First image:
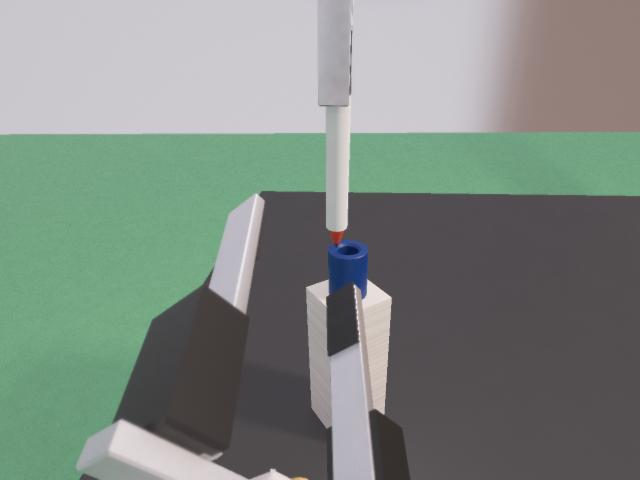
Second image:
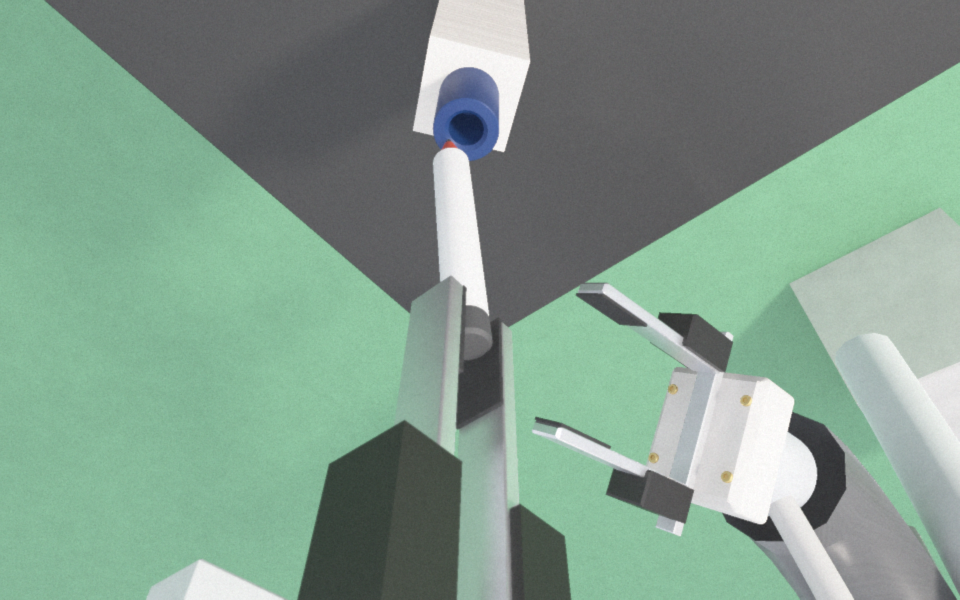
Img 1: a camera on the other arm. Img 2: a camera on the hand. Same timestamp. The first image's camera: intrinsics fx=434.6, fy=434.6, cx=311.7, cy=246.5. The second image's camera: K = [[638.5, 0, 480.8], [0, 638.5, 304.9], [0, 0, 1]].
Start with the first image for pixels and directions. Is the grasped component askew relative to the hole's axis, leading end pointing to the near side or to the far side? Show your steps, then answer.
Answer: If it were straight, the grasped component would be seen about 62° from end-on
It's seen about 54° from end-on
Its back end leans 62 - 54 = 8° to the near side, so its leading end points to the far side
Answer: far side
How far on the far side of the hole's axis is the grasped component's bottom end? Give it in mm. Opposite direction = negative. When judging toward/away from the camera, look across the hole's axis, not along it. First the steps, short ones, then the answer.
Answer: The first image: leading end at (336, 247), hole at (348, 248)
The second image: leading end at (448, 140), hole at (466, 131)
Let g be the gap along the axis, d the offset away from the first image's camera, and s the offset to the right in the first image
s ≈ -6.7 mm
In the first image it looks 1.0 mm out along the axis: 0.88 g + 0.47 d + 0.01 s = 1.0
In the second image it looks 3.7 mm out along the axis: 0.42 g - 0.59 d - 0.68 s = 3.7
Solving: g = 0.3 mm, d = 1.7 mm
Answer: 1.7
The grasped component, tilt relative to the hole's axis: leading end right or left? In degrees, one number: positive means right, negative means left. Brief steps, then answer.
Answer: Leading end at (336, 247)
50 mm back along its center line: (337, 167)
If it were straight, that would be at (335, 162)
The difference has a component of 1.8 px right
At about 1.94 px/mm, that's 1.8 / 1.94 = 0.9 mm
Its back end leans asin(0.9 / 50) = 1° that way, so its leading end points left
Answer: -1
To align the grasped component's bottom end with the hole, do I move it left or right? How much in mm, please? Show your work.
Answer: Leading end at (336, 247), hole at (348, 248)
Gap along the axis ≈ 0.2 mm
Pushed straight in, it lands at (336, 247)
Its miss has a component of 11.7 px left
Scale that way ≈ 1.74 px/mm
Offset = 11.7 / 1.74 = 6.7 mm
Answer: 6.7 mm right
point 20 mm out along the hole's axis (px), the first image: (348, 216)
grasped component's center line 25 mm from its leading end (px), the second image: (452, 181)
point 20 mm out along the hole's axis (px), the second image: (463, 158)
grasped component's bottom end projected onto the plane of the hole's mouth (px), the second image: (448, 139)
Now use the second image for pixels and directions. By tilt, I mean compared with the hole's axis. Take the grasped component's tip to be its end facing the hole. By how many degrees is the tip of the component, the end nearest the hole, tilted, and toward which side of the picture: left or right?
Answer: 7° to the left
